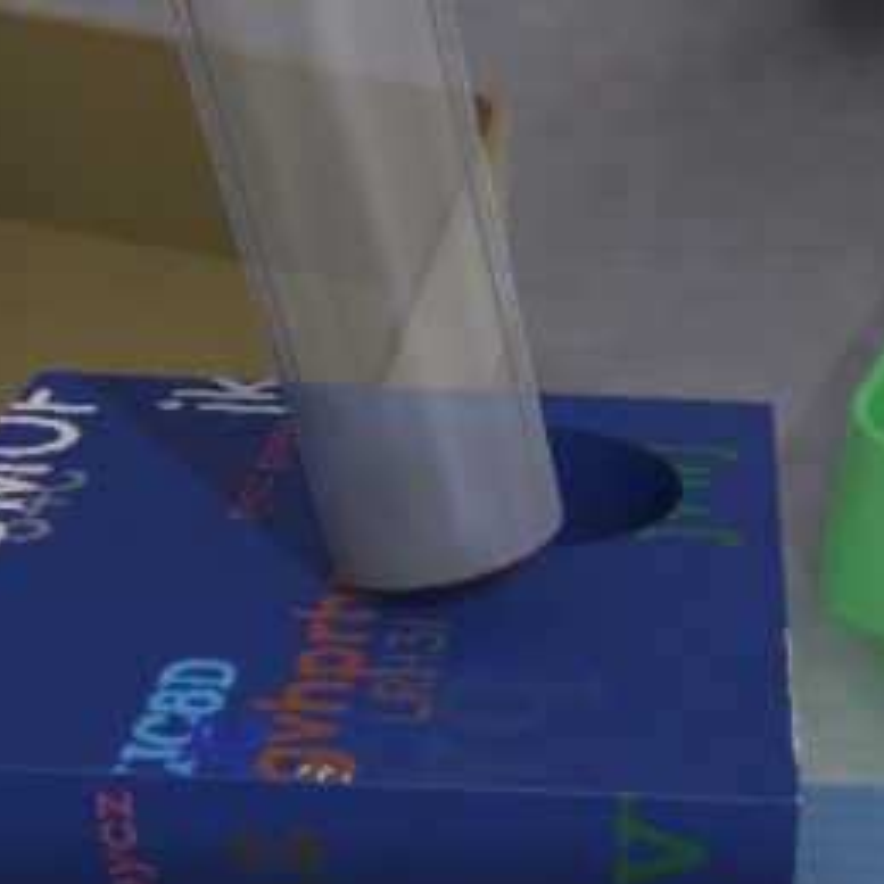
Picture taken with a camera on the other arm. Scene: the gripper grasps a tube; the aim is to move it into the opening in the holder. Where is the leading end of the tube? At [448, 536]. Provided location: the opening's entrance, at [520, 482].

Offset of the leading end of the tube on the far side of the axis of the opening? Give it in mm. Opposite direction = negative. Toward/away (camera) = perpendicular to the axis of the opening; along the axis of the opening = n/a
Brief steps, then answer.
Tip at [448, 536], opening at [520, 482]
Gap along the axis ≈ 1.9 mm
Pushed straight in, it lands at [450, 584]
Its miss has a component of 101.3 px to the near side
Scale that way ≈ 9.85 px/mm
Offset = 101.3 / 9.85 = 10.3 mm
Final answer: -10.3

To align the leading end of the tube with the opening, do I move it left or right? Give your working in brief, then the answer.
Tip at [448, 536], opening at [520, 482]
Gap along the axis ≈ 1.9 mm
Pushed straight in, it lands at [450, 584]
Its miss has a component of 71.9 px left
Scale that way ≈ 24.68 px/mm
Offset = 71.9 / 24.68 = 2.9 mm
Final answer: Right
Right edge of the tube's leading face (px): [562, 513]
